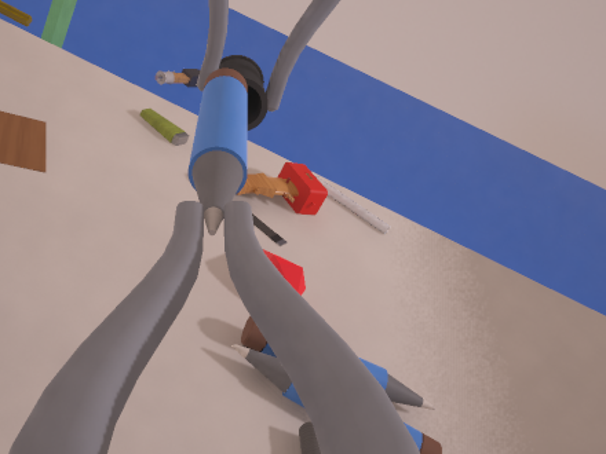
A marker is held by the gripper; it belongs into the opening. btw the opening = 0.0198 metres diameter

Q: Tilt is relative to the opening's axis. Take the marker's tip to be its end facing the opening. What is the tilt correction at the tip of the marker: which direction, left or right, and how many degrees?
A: Left, 3°
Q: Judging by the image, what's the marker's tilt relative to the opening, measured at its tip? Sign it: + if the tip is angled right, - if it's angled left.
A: 3°
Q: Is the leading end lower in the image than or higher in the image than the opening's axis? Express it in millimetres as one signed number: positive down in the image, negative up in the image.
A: -9
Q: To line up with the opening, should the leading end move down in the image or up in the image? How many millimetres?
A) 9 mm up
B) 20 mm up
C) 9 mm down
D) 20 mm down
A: C
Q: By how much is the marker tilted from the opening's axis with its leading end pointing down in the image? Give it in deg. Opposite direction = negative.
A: -5
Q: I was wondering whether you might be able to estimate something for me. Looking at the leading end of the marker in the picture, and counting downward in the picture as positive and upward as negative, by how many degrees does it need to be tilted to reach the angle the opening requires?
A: +5°
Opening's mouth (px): (239, 105)
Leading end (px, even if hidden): (225, 88)
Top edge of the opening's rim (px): (239, 83)
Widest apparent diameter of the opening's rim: 44 px
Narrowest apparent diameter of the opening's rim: 42 px
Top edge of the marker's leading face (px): (225, 69)
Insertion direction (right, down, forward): [0.00, -0.33, 0.94]
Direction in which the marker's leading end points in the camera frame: [0.05, -0.41, 0.91]
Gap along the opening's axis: 5 mm
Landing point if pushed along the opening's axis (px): (225, 85)
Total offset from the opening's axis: 11 mm
